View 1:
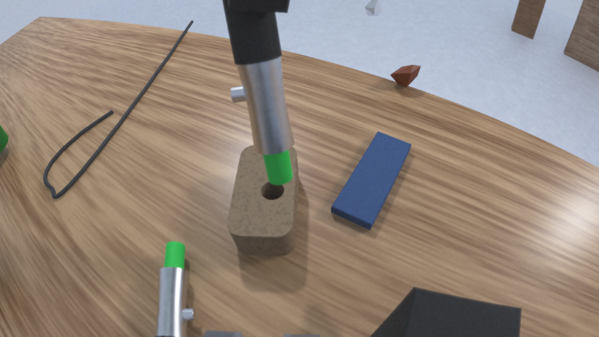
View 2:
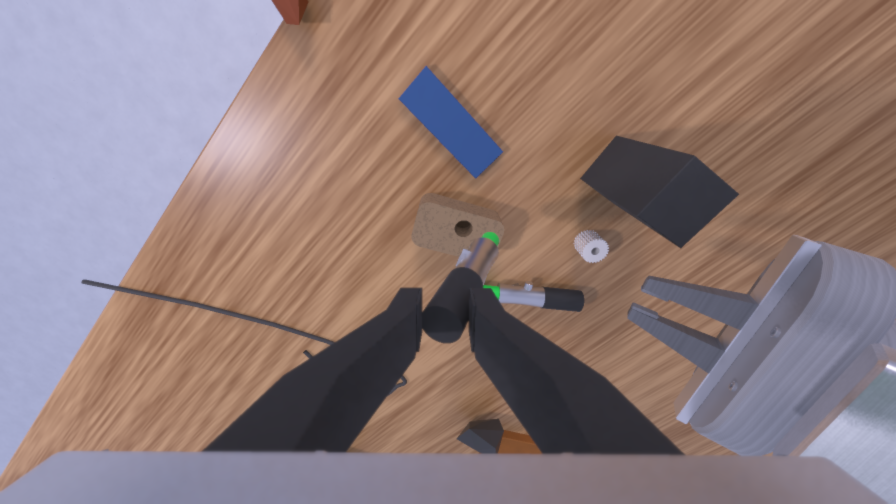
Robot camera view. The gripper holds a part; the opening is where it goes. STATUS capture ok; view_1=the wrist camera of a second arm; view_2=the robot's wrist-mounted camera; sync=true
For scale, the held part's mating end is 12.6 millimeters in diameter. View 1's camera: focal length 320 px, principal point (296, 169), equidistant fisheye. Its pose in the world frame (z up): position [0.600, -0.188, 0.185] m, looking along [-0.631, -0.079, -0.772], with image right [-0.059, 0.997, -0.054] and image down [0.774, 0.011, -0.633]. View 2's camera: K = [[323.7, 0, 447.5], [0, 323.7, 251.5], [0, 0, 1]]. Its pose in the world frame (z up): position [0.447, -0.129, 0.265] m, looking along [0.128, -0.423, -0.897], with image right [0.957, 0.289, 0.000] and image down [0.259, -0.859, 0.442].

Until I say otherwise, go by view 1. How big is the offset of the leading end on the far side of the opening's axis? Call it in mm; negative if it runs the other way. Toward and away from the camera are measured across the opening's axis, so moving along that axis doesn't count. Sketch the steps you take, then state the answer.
View 1: leading end at (280, 178), opening at (272, 190)
View 2: leading end at (490, 239), opening at (463, 228)
Let g be the gap along the axis, d the offset away from view 1's camera, and s the offset to the right in view 1
s ≈ 5.6 mm
In view 1 it looks 5.1 mm out along the axis: 0.59 g + 0.8 d - 0.02 s = 5.1
In view 2 it looks 17.8 mm across the axis (right is positive): -0.98 d + 0.18 s = 17.8
Solving: g = 32.1 mm, d = -17.1 mm
So: -17.1
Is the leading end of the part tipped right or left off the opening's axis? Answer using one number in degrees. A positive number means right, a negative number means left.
2
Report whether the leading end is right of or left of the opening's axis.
right
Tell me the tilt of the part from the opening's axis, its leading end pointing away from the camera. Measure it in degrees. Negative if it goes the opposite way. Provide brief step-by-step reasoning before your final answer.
Leading end at (280, 178)
50 mm back along its center line: (262, 82)
If it were straight, that would be at (269, 99)
The difference has a component of 23.6 px away from the camera
At about 1.4 px/mm, that's 23.6 / 1.4 = 16.9 mm
Its tail end leans asin(16.9 / 50) = 20° that way, so its leading end points towards the camera
So: -20
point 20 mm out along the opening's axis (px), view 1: (268, 169)
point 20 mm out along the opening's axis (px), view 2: (464, 239)
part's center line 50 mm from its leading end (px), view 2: (470, 274)
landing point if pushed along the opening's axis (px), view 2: (485, 223)
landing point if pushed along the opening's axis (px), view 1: (285, 211)
